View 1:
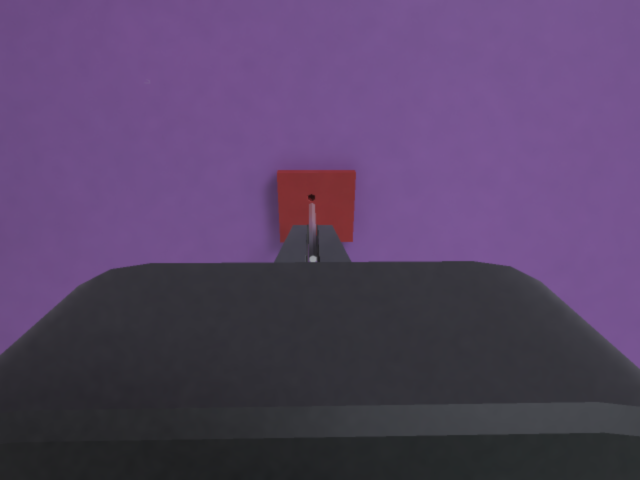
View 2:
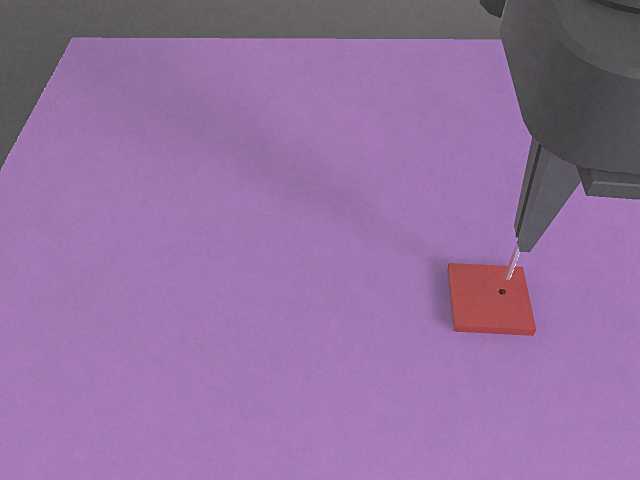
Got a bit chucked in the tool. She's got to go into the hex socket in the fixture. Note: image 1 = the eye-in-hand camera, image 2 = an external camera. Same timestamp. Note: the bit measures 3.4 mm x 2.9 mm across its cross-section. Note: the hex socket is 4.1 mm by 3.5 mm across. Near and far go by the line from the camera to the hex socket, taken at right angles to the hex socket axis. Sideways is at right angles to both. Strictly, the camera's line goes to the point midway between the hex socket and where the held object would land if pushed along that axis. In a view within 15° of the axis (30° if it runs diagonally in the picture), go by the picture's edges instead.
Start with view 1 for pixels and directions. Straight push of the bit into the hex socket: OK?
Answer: Yes. It's lined up and straight, so push it straight in.
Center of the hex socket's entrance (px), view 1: [311, 197]
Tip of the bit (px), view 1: [311, 205]
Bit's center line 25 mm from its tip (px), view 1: [312, 227]
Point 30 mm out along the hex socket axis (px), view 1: [311, 220]
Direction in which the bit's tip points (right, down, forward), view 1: [-0.03, -0.44, 0.90]
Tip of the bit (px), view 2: [507, 277]
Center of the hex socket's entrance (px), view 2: [502, 291]
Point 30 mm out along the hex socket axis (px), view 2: [516, 251]
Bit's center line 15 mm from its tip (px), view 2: [514, 257]
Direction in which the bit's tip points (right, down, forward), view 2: [0.00, 0.67, 0.74]
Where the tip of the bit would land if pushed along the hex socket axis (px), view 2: [502, 291]
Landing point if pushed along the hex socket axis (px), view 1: [311, 197]
